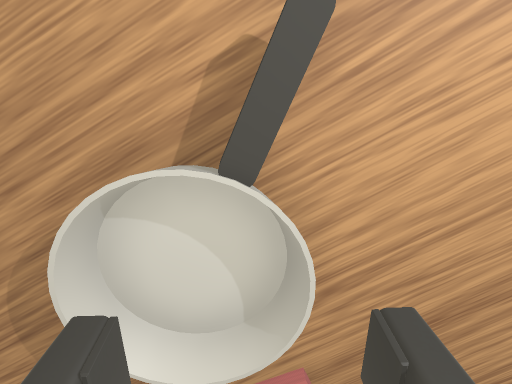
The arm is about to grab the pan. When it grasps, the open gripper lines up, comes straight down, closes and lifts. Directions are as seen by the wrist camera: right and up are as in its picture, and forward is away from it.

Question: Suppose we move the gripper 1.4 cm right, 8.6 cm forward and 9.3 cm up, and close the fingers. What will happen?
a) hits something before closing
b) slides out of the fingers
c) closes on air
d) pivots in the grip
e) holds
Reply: d
